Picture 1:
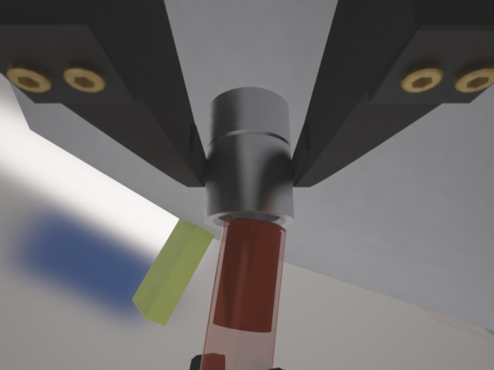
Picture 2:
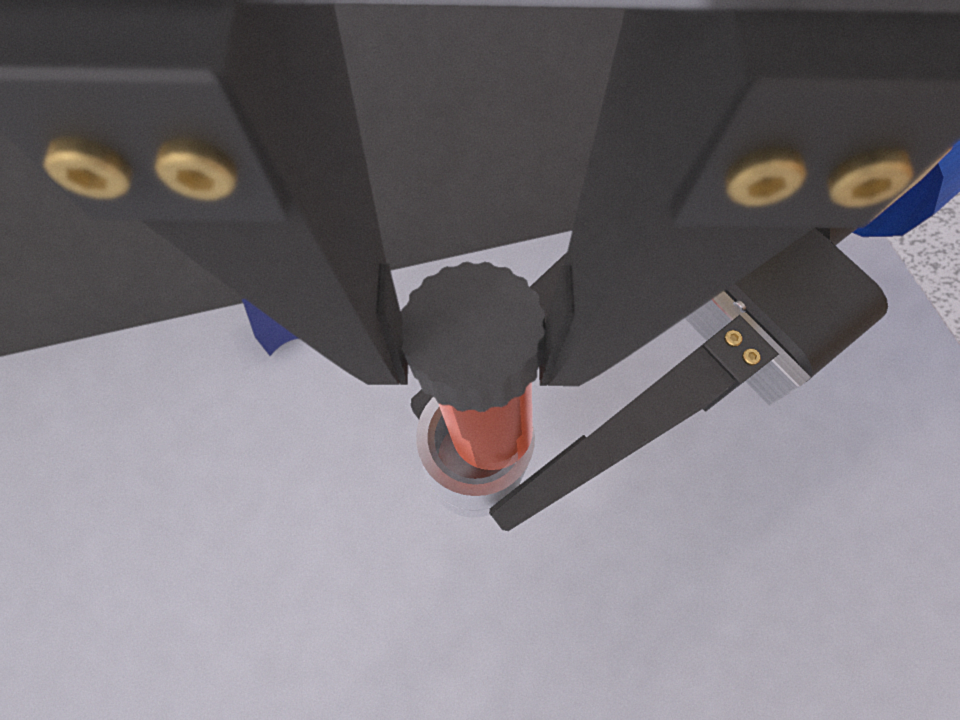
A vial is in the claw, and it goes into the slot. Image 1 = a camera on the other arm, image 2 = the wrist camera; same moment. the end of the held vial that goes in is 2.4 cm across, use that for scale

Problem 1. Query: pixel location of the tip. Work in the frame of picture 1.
(255, 225)

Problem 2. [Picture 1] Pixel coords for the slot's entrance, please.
(249, 222)

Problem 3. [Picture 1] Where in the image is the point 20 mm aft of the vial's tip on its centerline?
(248, 279)

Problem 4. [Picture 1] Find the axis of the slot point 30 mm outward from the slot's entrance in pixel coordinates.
(249, 302)

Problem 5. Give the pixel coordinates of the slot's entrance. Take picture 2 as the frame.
(475, 436)

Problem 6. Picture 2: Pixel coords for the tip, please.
(492, 431)

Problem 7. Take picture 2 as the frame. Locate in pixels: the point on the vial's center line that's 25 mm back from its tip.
(485, 398)

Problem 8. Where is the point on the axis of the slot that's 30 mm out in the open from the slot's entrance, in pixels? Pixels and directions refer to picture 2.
(476, 407)

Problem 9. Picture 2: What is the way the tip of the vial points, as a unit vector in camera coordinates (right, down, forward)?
[0.08, 0.44, 0.89]

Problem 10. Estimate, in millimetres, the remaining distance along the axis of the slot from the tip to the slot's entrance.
2.1 mm

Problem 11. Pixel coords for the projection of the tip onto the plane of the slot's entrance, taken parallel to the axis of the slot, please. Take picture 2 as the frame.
(491, 433)

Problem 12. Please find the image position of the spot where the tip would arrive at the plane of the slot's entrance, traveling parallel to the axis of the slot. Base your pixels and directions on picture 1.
(255, 219)

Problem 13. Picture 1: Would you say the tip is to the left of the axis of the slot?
No

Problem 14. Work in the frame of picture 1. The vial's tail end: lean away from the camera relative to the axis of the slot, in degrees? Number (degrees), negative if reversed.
+1

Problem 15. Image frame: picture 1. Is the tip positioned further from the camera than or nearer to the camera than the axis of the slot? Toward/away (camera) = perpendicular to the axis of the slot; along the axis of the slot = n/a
Nearer

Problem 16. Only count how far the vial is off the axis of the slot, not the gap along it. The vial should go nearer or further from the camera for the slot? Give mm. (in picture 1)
Further, 4.3 mm.

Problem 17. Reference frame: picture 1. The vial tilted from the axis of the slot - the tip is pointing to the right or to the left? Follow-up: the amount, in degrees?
8° right

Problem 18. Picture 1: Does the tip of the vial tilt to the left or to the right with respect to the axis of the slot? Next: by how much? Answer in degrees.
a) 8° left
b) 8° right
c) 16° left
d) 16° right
b
